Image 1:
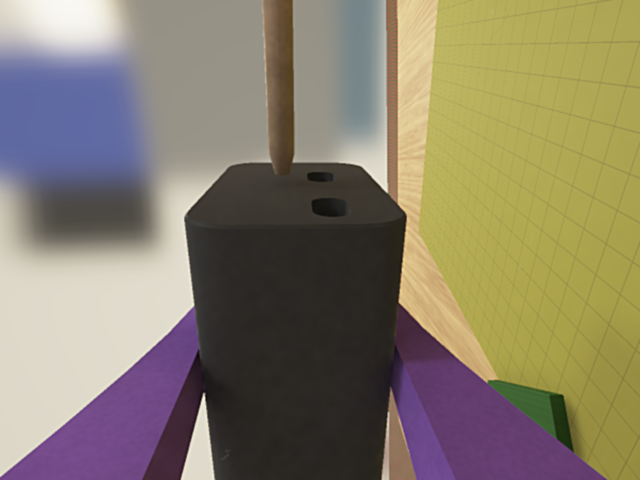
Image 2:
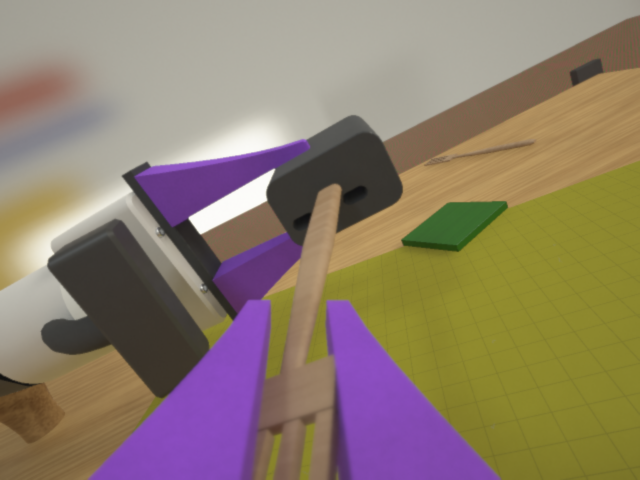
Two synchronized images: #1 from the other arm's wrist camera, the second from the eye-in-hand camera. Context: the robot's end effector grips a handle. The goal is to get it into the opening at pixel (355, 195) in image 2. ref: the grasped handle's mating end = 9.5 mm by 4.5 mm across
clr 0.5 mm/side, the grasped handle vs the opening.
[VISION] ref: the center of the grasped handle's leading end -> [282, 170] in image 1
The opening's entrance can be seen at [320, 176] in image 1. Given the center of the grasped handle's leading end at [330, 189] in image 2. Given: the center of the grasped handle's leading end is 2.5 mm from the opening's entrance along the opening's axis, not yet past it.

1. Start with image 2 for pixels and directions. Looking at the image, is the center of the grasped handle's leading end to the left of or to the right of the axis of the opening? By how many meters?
left, 0.0091 m
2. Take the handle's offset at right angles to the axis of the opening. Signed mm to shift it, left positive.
-9.1 mm
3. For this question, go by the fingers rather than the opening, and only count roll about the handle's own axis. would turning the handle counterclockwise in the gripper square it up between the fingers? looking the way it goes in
no
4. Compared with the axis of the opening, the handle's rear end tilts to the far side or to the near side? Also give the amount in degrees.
far side, 2°
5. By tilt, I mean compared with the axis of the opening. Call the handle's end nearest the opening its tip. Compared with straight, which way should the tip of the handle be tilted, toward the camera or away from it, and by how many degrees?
Away from the camera, 2°
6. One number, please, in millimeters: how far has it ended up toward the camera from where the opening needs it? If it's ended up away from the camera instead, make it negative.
+5.2 mm
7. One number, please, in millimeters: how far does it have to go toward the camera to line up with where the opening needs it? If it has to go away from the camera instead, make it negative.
-5.2 mm
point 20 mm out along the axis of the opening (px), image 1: [322, 70]
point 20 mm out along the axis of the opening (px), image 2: [360, 212]
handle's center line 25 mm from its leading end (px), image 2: [324, 214]
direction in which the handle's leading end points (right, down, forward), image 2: [0.09, -0.45, 0.89]
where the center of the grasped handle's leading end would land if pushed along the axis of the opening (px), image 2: [330, 187]
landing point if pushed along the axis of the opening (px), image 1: [282, 184]
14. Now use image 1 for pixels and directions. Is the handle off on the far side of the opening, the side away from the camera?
No
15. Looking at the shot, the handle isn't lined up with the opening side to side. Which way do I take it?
Right
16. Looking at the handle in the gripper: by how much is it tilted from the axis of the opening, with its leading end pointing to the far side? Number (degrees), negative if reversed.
6
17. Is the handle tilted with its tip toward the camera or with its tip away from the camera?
It's tilted 6° with its tip away from the camera.
